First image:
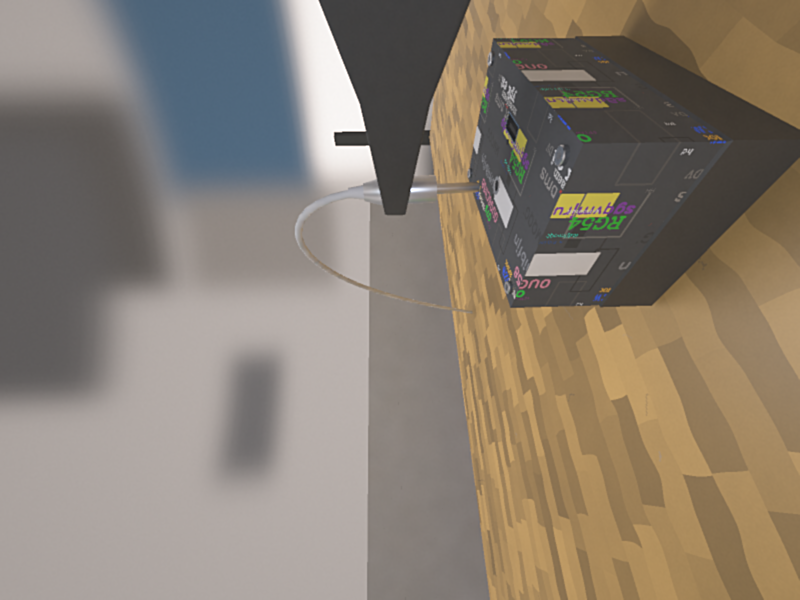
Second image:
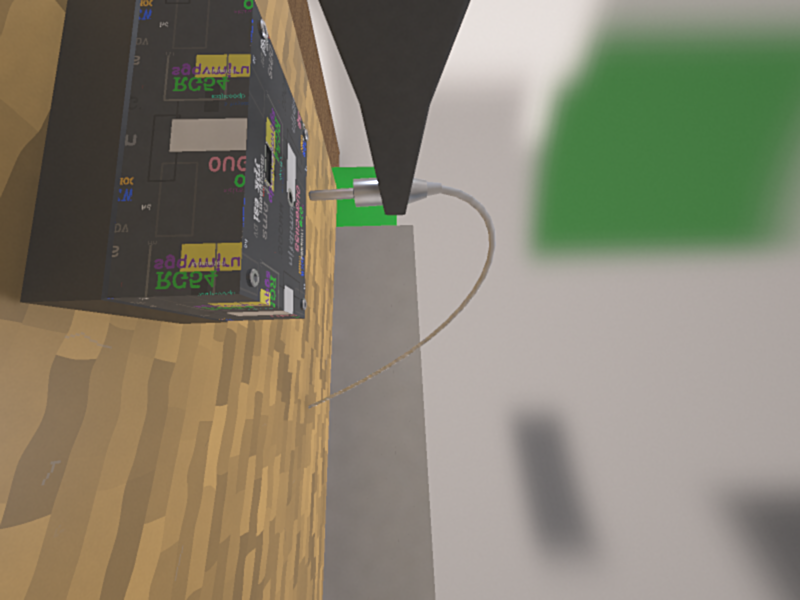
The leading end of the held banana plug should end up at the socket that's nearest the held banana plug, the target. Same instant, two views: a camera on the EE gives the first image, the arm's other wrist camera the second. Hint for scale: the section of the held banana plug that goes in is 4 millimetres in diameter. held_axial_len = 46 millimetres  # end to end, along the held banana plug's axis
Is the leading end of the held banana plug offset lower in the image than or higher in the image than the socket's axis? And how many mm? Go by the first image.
0 mm

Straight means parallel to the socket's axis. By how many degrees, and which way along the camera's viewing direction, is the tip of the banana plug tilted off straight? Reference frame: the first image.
2° away from the camera

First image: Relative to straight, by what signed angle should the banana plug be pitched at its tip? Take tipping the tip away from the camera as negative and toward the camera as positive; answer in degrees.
+2°

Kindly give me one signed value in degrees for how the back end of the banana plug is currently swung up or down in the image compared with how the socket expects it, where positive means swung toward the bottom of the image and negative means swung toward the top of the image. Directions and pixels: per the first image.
+2°

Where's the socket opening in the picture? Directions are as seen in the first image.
(496, 185)

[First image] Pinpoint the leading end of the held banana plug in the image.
(478, 186)

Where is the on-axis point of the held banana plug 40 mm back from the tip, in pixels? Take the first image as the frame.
(380, 191)

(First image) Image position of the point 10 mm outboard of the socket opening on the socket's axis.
(472, 186)

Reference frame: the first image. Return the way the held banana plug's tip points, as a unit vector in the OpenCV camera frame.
[1.00, -0.06, 0.05]

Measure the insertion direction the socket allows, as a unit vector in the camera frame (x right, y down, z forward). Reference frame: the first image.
[1.00, -0.03, 0.03]

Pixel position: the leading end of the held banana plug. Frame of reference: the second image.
(309, 195)

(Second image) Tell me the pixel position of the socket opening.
(290, 197)

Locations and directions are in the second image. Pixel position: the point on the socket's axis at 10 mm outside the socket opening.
(316, 196)

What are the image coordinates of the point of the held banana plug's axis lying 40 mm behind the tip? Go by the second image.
(410, 189)

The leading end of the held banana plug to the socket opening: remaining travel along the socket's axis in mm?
7 mm

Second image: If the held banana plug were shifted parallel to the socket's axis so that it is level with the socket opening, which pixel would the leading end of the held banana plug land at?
(290, 196)

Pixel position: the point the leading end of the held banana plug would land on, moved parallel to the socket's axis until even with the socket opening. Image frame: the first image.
(496, 186)

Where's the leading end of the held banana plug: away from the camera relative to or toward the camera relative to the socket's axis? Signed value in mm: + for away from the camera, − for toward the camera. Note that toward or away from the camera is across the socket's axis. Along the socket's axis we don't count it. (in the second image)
0
